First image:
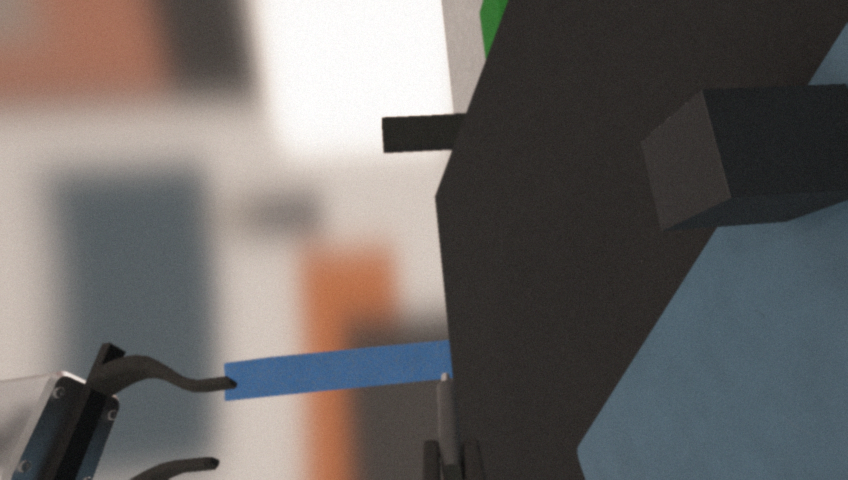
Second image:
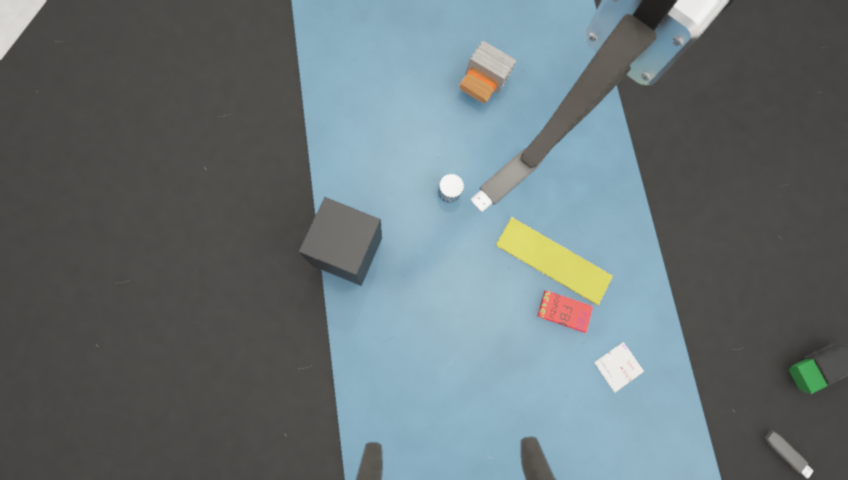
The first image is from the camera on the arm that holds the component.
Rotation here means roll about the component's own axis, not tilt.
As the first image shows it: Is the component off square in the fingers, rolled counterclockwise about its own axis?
Yes

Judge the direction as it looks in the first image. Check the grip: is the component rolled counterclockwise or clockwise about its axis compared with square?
Counterclockwise

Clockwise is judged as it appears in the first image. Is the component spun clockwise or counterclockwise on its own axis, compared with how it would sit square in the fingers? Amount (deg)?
Counterclockwise, 4.4°
